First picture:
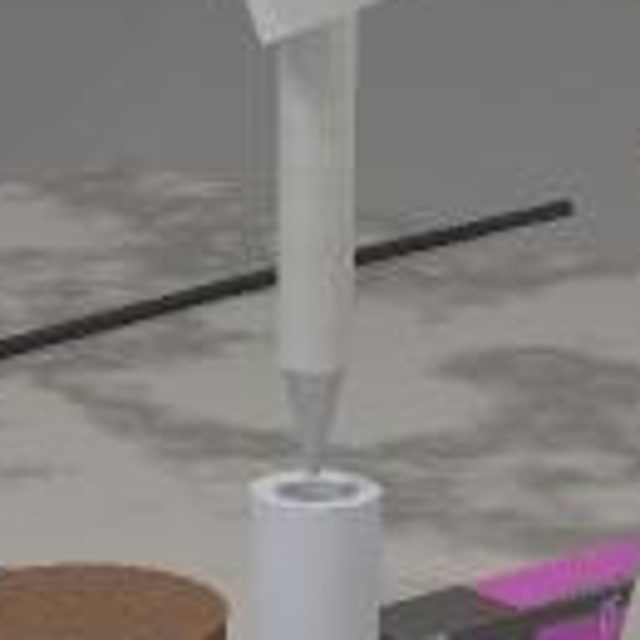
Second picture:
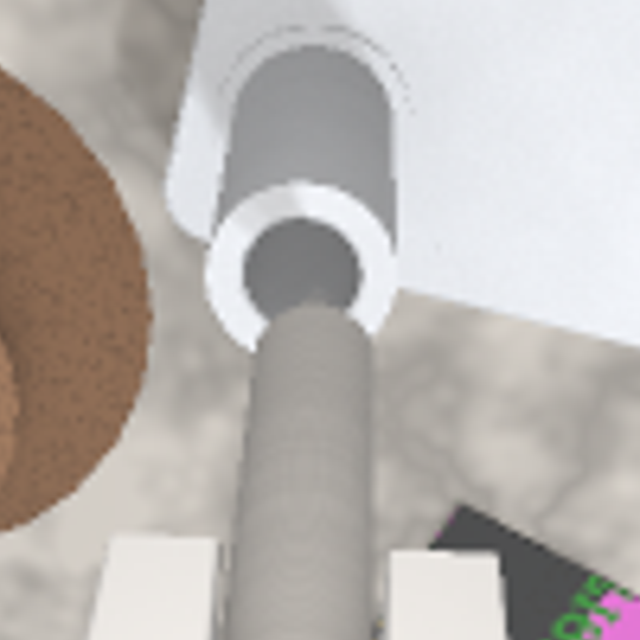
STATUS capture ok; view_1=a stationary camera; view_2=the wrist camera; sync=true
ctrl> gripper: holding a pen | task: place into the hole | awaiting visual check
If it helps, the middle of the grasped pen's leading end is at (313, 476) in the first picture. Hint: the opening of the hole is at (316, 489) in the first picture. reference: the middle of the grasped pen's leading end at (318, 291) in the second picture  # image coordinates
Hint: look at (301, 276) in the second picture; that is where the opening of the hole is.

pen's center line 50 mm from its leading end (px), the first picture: (317, 121)
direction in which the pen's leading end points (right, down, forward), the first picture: [-0.01, 1.00, 0.02]
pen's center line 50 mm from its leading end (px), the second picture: (303, 550)
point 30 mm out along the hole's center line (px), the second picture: (290, 413)
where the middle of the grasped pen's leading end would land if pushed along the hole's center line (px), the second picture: (318, 282)
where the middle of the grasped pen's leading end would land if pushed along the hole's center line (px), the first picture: (313, 492)
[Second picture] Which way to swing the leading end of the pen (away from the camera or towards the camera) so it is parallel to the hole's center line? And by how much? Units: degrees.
0°
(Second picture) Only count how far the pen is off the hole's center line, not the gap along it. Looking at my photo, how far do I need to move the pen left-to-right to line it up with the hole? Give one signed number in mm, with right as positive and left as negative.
-1.7 mm
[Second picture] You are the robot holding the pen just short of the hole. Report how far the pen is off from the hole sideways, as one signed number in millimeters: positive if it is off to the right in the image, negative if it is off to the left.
+1.7 mm
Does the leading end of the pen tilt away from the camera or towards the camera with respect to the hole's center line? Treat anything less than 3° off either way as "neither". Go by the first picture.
neither
